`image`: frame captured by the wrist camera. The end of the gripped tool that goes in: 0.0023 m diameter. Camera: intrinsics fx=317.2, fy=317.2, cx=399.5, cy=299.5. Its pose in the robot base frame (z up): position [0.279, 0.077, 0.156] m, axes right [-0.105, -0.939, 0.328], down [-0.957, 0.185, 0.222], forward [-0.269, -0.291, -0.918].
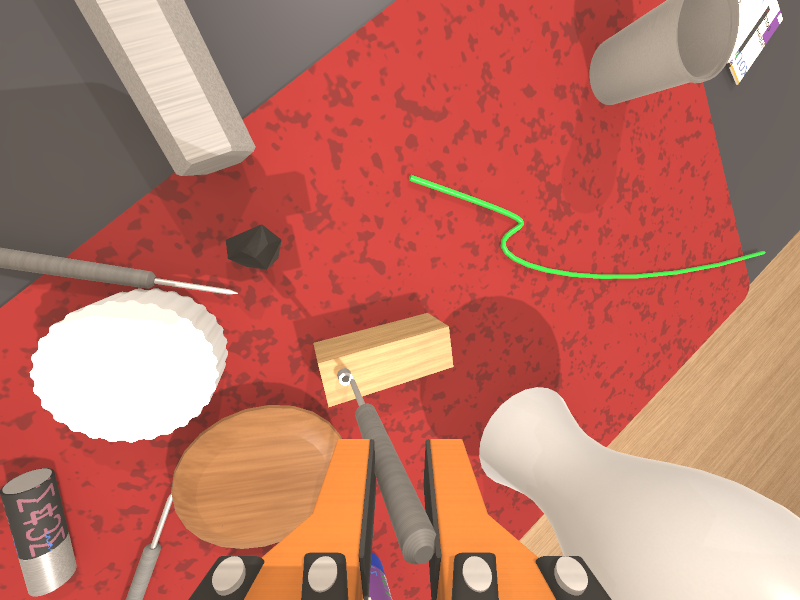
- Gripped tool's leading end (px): x=351, y=378
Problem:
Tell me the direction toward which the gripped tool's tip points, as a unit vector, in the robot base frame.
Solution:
[-0.10, -0.02, -0.99]
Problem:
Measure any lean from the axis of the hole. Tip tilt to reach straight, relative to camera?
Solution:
6° toward the camera.
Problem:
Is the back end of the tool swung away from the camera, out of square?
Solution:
No
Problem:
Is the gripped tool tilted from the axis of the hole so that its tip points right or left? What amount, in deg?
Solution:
0 degrees
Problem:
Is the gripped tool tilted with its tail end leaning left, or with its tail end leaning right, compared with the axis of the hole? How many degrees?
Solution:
0 degrees
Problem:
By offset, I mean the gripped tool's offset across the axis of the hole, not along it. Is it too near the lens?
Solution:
No
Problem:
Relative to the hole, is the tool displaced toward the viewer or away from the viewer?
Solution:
Away from the viewer
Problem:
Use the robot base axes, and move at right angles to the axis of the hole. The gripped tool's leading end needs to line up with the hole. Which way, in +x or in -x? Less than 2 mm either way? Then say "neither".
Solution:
neither
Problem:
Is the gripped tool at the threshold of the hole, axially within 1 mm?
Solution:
Yes
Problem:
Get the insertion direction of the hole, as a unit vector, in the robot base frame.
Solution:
[0.00, 0.00, -1.00]
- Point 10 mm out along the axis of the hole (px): x=350, y=390
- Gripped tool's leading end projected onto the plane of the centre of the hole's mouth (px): x=351, y=378
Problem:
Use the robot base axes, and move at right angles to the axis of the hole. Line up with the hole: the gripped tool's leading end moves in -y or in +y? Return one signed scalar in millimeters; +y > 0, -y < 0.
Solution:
2.3
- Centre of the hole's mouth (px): x=345, y=379
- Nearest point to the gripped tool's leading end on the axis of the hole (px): x=345, y=379
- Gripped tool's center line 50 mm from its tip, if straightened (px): x=383, y=457
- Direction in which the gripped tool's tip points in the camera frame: [-0.30, -0.13, 0.95]
